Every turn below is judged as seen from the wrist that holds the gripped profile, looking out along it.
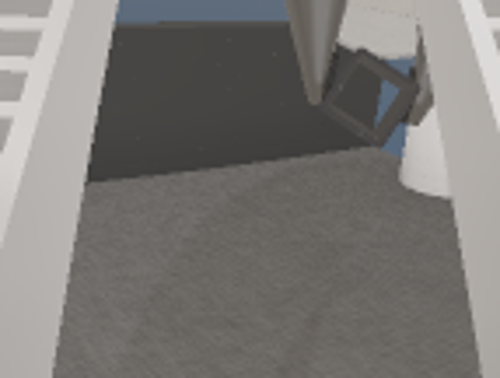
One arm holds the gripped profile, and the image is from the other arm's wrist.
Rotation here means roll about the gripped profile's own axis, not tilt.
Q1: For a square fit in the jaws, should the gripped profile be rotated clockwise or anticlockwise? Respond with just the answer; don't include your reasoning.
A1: Clockwise
